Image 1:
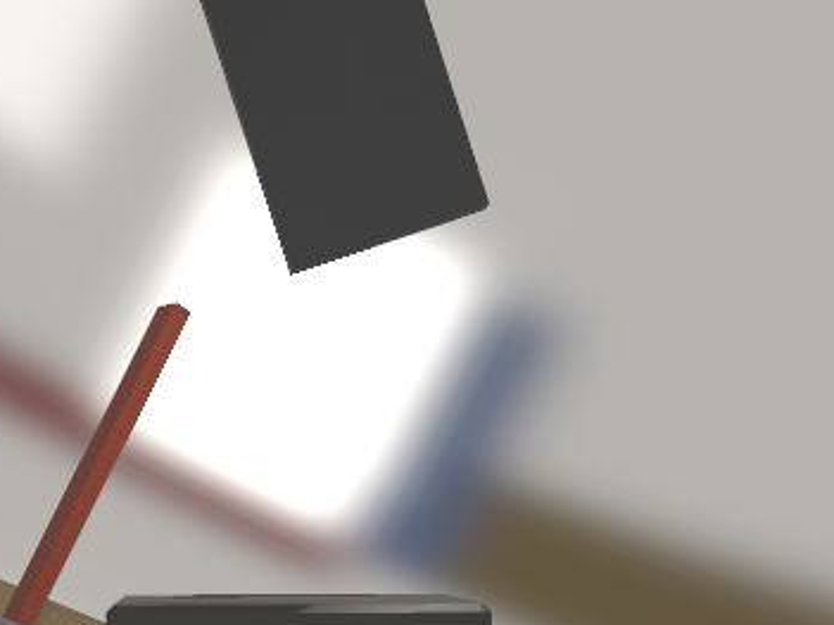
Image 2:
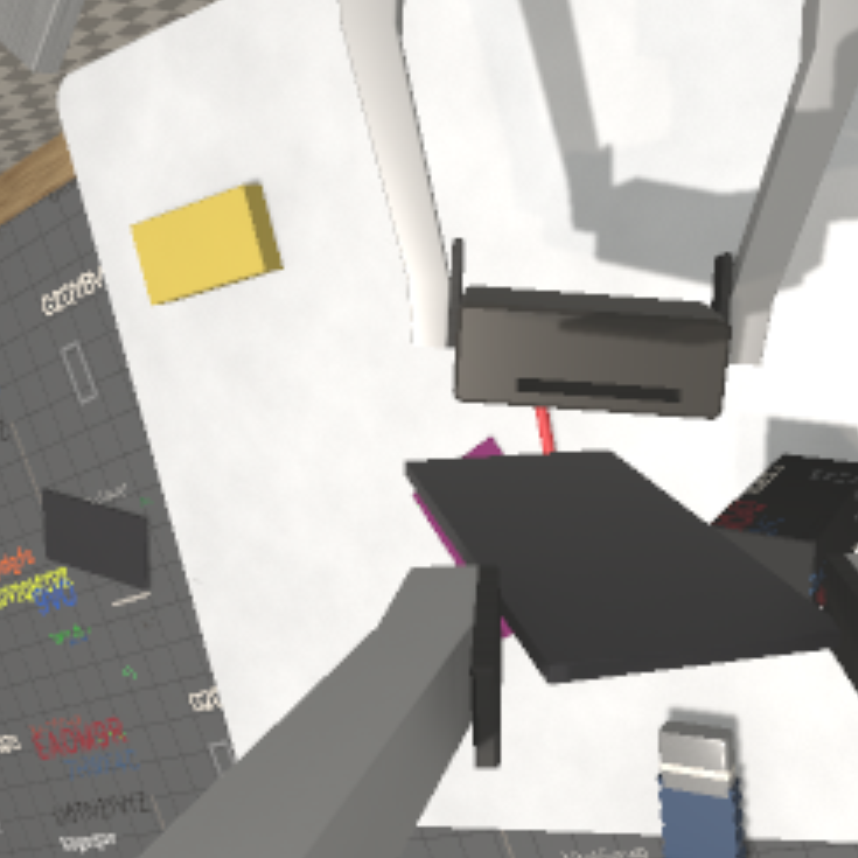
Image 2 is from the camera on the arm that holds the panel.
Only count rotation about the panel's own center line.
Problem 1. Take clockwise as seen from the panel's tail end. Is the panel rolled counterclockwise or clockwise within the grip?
Clockwise
